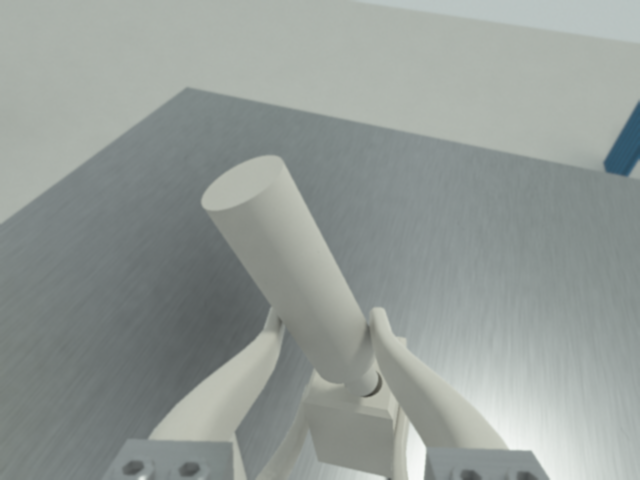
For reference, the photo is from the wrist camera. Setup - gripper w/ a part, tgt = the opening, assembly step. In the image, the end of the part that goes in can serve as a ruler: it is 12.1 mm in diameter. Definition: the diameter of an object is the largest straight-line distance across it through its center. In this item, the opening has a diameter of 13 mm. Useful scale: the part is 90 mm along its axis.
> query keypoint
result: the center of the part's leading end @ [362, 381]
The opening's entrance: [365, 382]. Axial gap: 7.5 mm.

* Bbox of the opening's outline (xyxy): [348, 367, 382, 397]
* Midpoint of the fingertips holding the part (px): [327, 317]
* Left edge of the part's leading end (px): [347, 385]
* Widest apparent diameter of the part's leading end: 32 px
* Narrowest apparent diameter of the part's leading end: 26 px
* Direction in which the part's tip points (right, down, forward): [0.38, 0.74, 0.55]
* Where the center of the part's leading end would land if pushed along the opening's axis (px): [363, 393]
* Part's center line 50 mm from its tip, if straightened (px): [351, 281]

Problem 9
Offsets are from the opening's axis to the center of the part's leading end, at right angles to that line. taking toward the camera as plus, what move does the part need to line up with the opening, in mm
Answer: -4.9 mm

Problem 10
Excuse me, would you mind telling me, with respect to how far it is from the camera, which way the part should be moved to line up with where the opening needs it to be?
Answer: Farther from the camera

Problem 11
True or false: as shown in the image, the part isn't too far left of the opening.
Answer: False
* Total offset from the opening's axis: 0.50 cm
